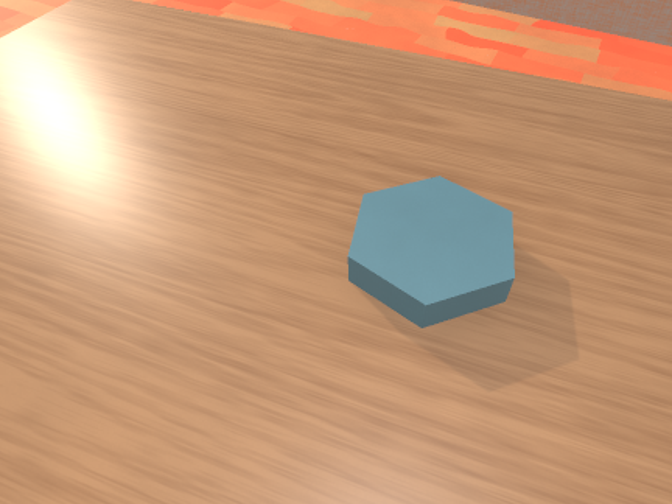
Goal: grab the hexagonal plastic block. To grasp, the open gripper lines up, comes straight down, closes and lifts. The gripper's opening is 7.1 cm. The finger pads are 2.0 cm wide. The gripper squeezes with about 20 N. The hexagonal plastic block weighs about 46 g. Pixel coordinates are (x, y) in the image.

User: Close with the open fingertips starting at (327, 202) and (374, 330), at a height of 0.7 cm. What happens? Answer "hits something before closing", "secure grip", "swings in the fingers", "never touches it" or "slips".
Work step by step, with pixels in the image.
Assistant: Way in: clear.
The fingers overlap it by 0.8 cm from their tips.
They meet a corner or a slope.
That's too steep for friction to hold.
Answer: slips
